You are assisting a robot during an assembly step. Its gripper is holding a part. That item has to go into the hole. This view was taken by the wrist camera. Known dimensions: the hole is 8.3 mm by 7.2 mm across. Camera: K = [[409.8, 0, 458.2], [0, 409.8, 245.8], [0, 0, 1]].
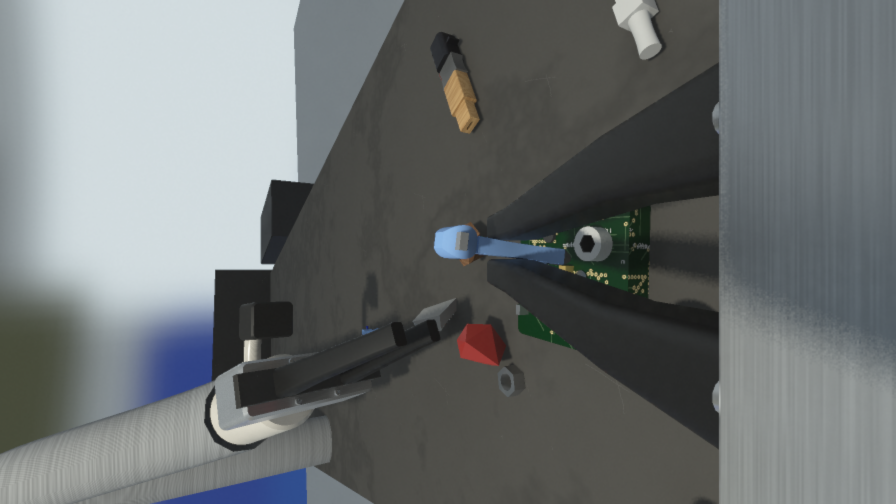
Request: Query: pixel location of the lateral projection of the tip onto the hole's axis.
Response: (557, 242)

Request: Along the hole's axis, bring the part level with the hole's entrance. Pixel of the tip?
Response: (599, 259)

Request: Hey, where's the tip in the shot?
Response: (568, 258)

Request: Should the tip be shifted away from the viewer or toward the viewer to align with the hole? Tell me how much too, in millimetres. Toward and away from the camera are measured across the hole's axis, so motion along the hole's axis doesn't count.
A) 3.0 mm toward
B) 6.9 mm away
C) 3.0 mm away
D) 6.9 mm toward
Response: B

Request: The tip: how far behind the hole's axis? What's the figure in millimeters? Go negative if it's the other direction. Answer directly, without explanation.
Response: -6.9

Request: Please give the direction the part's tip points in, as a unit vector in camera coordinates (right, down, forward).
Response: [0.91, 0.13, 0.40]

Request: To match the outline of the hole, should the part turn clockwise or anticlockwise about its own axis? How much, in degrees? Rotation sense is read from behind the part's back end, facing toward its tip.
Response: clockwise, 1°

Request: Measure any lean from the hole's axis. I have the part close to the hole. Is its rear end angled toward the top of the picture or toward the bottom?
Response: Top

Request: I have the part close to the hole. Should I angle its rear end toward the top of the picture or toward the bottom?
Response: Bottom

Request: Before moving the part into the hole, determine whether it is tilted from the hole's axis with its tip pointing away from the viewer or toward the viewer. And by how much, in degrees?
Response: toward, 7°

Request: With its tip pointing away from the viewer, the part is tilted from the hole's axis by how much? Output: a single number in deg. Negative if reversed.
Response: -7

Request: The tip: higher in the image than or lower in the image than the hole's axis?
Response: lower

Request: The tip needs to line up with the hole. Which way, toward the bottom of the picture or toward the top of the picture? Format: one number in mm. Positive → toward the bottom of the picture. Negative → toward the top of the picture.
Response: -6.6

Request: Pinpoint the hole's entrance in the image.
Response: (587, 243)

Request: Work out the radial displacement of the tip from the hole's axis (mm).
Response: 9.6 mm
